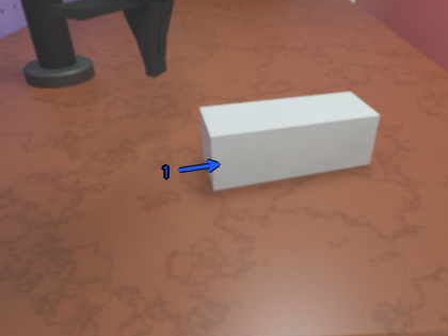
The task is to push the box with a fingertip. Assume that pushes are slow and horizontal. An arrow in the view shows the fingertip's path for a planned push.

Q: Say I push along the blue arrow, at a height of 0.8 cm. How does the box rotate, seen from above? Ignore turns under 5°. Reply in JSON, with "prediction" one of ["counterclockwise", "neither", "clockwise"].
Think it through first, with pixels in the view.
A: The push goes from (180, 170) to (217, 164).
In the view, it goes mostly right.
The center of mass is at (288, 136). Projected to the push's height, it's at (287, 153).
The push's line passes through the center of mass.
Pushing right, through the center of mass, slides it with almost no turn.
Answer: {"prediction": "neither"}
